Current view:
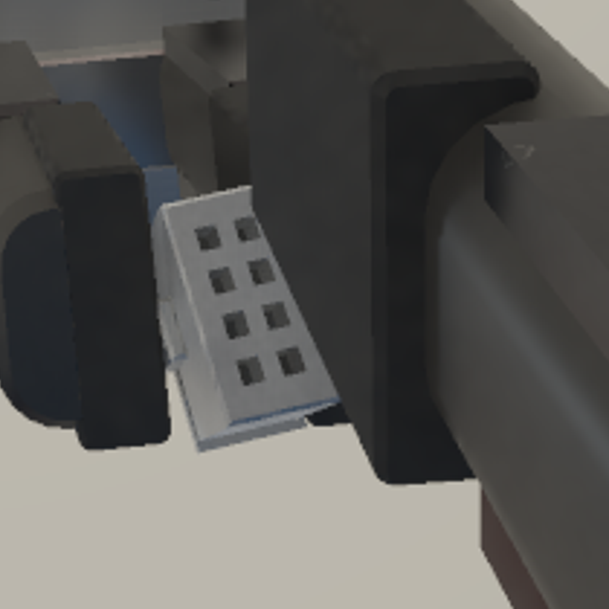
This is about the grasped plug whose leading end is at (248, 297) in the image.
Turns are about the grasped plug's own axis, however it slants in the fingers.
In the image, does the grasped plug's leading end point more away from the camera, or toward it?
Toward
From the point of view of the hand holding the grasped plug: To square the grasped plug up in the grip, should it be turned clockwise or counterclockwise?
Counterclockwise
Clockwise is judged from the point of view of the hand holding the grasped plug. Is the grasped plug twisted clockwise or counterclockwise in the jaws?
Clockwise
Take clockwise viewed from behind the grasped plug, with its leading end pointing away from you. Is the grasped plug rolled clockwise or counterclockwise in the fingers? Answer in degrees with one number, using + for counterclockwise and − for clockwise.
-6
